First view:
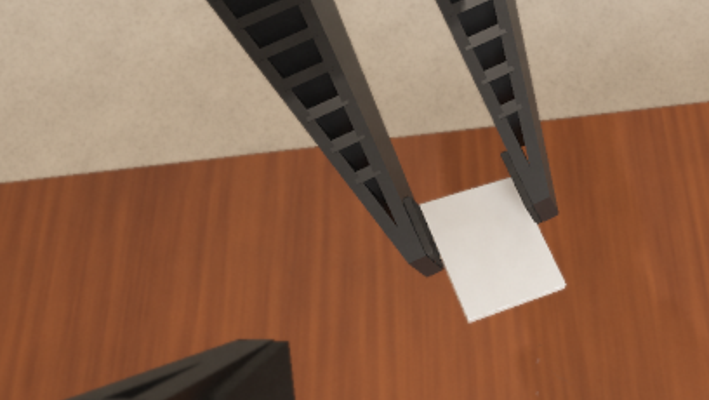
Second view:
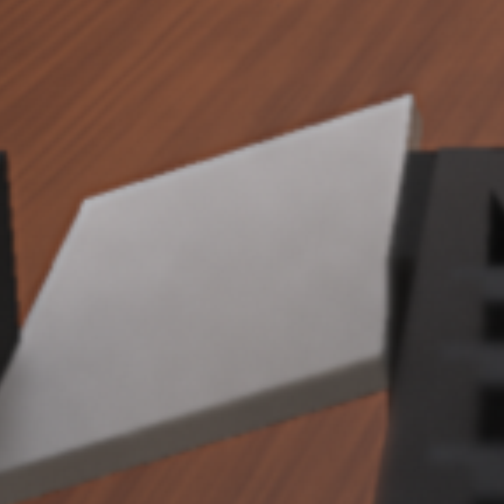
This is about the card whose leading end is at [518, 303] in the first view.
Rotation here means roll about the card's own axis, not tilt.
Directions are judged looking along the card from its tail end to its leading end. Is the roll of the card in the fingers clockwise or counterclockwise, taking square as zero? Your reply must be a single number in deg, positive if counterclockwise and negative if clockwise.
19

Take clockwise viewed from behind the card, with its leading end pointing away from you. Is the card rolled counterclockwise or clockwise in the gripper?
Counterclockwise

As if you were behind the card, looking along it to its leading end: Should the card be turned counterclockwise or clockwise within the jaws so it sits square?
Clockwise

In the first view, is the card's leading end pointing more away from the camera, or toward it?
Toward
